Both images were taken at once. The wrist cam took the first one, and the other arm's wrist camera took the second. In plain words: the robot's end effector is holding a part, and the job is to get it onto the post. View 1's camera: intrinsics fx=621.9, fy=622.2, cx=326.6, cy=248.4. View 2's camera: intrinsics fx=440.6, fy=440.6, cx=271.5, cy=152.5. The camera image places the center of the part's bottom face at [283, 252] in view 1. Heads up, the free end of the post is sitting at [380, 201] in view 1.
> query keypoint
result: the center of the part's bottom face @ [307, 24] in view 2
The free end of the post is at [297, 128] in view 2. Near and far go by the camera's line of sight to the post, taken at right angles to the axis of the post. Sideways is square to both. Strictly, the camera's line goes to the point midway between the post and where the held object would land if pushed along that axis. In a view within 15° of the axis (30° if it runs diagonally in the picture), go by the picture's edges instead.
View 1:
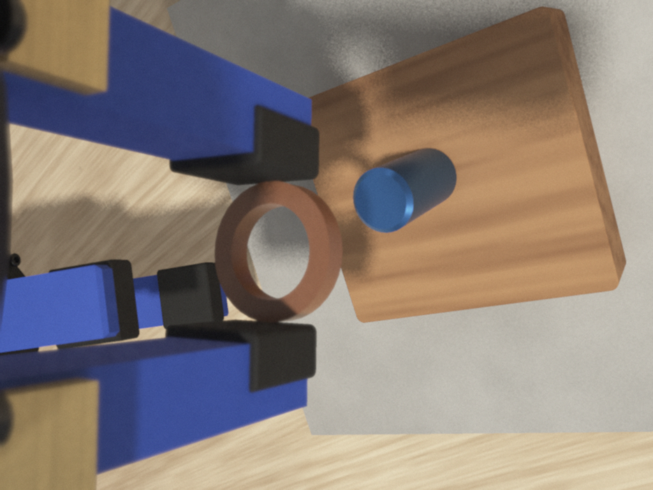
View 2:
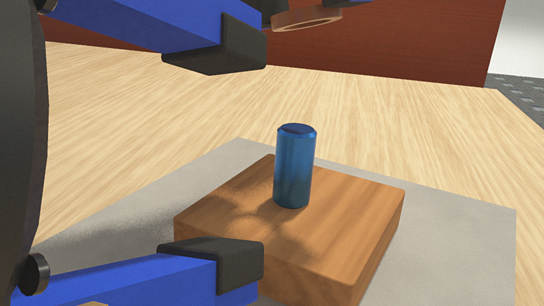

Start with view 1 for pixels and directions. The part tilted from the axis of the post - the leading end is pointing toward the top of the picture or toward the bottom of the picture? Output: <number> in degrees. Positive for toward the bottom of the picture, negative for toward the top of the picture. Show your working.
Leading end at [283, 252]
10 mm back along its center line: [254, 250]
If it were straight, that would be at [255, 267]
The difference has a component of 15.1 px toward the top of the picture
At about 5.15 px/mm, that's 15.1 / 5.15 = 2.9 mm
Its back end leans asin(2.9 / 10) = 17° that way, so its leading end points toward the bottom of the picture
=> +17

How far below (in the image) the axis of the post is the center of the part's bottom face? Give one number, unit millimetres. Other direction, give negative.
+0.2

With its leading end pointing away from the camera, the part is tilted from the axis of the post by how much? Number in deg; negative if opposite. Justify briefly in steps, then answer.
Leading end at [283, 252]
10 mm back along its center line: [254, 250]
If it were straight, that would be at [255, 267]
The difference has a component of 5.2 px nearer to the camera
At about 3.87 px/mm, that's 5.2 / 3.87 = 1.3 mm
Its back end leans asin(1.3 / 10) = 7° that way, so its leading end points further from the camera
=> +7

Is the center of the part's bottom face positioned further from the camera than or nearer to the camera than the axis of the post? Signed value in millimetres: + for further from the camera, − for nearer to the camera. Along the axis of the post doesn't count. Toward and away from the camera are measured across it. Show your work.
View 1: leading end at [283, 252], post at [380, 201]
View 2: leading end at [307, 24], post at [297, 128]
Let g be the gap along the axis, d the offset away from view 1's camera, and s the offset downward in view 1
s ≈ 0.2 mm
In view 1 it looks 22.5 mm out along the axis: 0.48 g + 0.88 d = 22.5
In view 2 it looks 41.6 mm out along the axis: 0.94 g - 0.33 d - 0.07 s = 41.6
Solving: g = 44.7 mm, d = 1.2 mm
=> +1.2
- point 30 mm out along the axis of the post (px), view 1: [322, 231]
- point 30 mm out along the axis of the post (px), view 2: [303, 60]
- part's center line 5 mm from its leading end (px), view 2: [305, 11]
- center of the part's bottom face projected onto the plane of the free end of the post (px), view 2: [297, 129]
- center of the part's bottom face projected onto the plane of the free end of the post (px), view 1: [377, 204]
